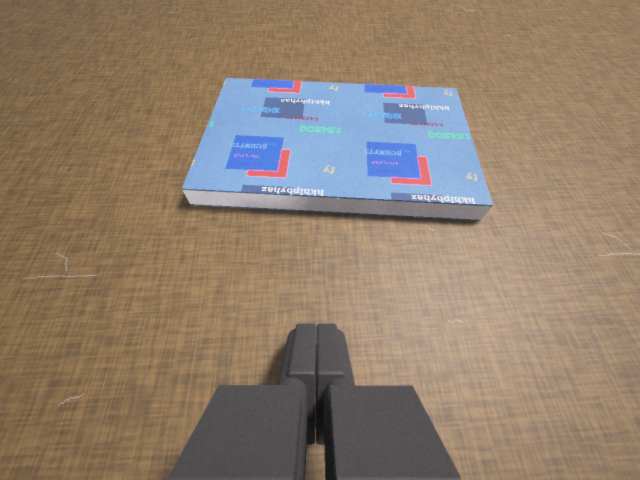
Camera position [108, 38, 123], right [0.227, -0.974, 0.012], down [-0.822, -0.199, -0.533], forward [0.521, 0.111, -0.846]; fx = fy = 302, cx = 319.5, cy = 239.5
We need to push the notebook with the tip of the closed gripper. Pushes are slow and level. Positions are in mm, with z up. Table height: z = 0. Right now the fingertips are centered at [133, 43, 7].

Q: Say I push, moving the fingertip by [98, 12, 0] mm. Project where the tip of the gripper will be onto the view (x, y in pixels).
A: [336, 162]

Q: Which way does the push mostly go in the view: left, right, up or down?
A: up

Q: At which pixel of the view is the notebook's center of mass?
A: [337, 140]

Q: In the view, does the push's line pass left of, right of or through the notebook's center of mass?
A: Through it

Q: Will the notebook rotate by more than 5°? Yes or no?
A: No
